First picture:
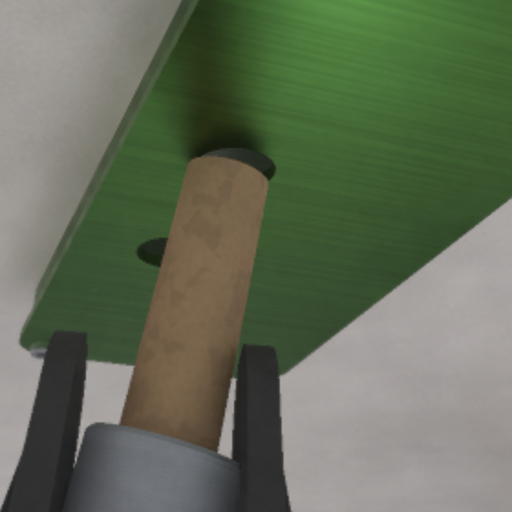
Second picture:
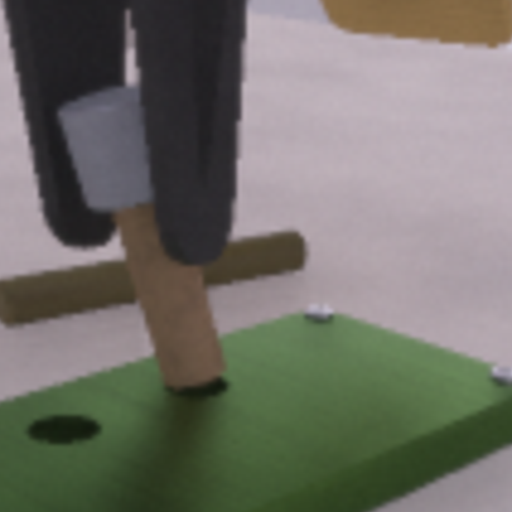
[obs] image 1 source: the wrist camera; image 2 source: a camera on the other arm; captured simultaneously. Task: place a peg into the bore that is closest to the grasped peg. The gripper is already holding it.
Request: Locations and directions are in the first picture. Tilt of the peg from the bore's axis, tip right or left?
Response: Right
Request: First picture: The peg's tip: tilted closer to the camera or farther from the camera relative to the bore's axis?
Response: Closer
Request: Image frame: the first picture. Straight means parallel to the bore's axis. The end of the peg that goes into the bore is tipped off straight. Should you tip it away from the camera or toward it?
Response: away
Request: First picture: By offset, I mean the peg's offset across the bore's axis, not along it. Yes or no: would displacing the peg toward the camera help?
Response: No
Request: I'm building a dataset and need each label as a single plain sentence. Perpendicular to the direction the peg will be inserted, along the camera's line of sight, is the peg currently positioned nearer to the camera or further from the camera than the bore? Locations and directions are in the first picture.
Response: It is positioned nearer to the camera.
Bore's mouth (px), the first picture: (234,170)
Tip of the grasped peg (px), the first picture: (227,176)
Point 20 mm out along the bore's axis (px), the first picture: (235,323)
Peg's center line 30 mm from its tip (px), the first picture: (169,431)
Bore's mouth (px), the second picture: (196,385)
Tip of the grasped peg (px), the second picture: (195,374)
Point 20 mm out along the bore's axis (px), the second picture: (193,271)
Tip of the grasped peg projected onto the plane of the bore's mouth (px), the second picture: (195,382)
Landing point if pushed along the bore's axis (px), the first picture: (227,165)
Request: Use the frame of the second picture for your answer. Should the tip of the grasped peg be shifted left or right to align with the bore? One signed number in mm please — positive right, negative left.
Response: 0.3
